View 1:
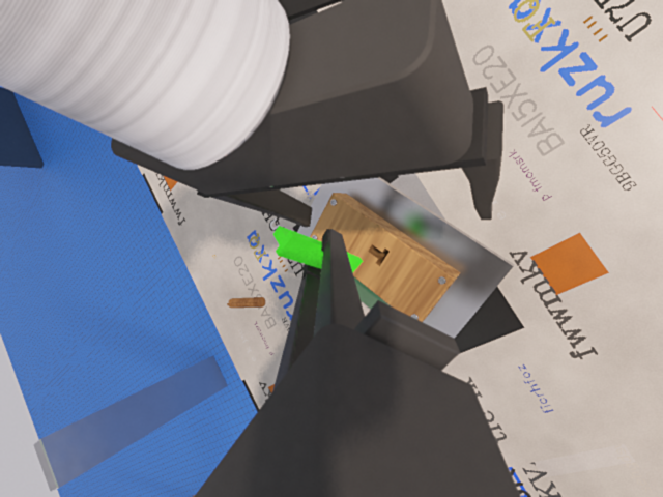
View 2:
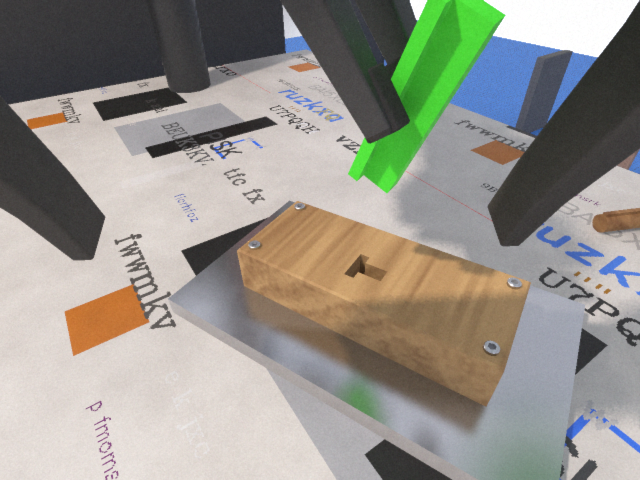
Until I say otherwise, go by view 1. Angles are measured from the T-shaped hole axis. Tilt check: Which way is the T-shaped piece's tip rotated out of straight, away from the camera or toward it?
The tip is rotated 7° toward the camera.
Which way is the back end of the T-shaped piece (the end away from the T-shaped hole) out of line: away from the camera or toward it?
Away from the camera
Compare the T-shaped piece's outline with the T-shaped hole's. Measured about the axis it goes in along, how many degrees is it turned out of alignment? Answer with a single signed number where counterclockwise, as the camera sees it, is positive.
-5 degrees
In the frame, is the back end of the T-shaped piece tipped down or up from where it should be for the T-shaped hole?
up
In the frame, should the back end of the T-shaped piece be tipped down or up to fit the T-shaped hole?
down
